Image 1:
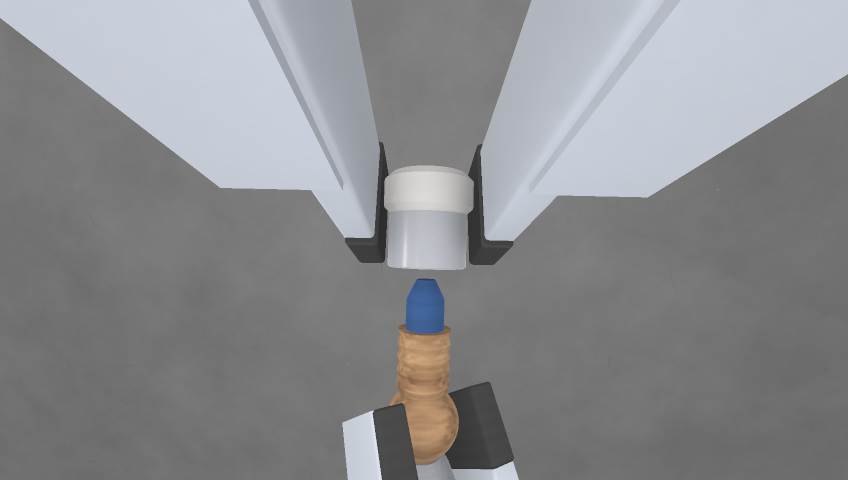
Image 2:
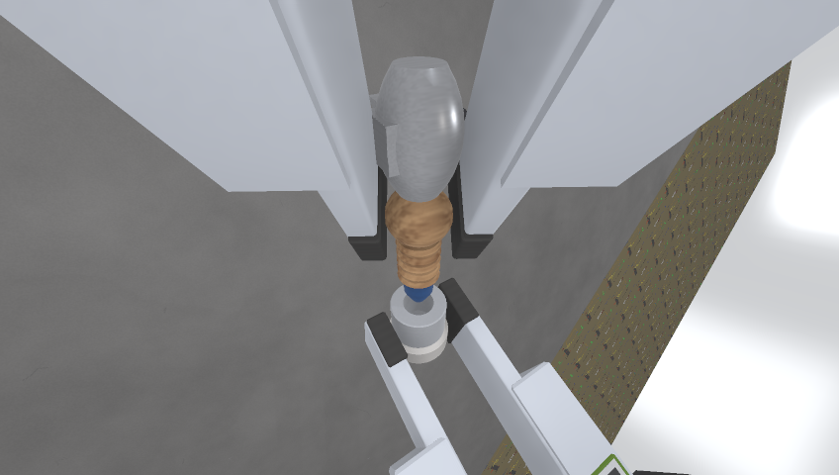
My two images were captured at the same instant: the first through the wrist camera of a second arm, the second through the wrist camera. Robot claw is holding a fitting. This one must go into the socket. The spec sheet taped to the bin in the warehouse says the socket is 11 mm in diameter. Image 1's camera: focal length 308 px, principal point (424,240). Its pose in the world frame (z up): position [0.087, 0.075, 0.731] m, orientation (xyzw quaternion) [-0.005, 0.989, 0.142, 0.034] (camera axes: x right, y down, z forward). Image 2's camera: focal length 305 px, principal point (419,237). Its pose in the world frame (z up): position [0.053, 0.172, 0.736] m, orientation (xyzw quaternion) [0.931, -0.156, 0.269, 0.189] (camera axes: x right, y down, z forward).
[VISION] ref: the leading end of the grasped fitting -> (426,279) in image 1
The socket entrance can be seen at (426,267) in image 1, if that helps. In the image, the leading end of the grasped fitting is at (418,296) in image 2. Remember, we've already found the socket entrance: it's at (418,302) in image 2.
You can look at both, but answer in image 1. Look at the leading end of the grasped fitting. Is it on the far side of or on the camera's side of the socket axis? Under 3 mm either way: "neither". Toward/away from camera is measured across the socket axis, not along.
neither
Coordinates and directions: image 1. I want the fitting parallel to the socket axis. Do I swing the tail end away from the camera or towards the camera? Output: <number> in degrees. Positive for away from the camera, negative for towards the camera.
0
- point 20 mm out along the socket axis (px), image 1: (424,345)
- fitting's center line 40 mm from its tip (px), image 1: (421,436)
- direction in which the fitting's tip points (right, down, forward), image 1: [0.03, -1.00, 0.04]
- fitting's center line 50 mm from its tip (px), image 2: (419,167)
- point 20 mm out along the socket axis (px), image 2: (418,262)
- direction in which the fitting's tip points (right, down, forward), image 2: [-0.01, 0.75, 0.66]
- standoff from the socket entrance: 3 mm
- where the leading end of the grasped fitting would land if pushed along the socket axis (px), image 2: (418,302)
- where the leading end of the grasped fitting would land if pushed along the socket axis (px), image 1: (426,267)
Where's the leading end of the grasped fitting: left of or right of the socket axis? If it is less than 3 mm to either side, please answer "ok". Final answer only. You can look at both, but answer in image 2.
ok
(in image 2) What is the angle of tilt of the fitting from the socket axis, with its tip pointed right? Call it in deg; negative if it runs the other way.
0
